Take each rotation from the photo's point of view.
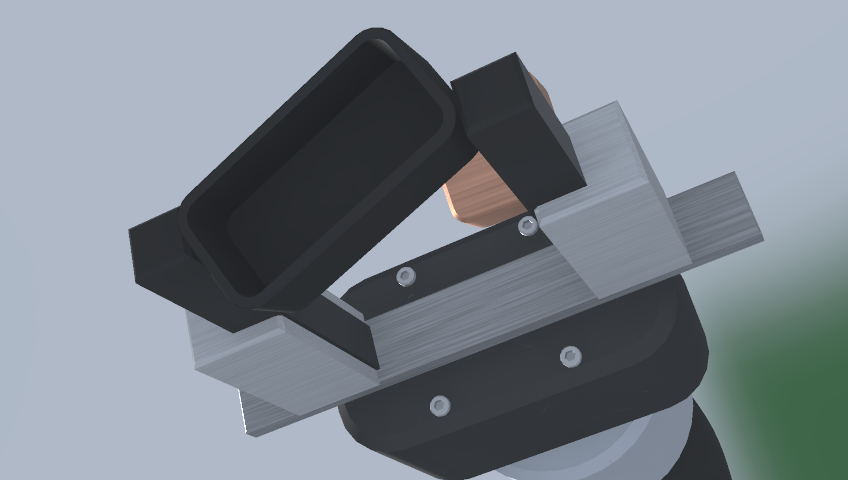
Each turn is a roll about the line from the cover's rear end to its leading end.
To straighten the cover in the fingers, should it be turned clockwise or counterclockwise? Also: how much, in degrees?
19° clockwise
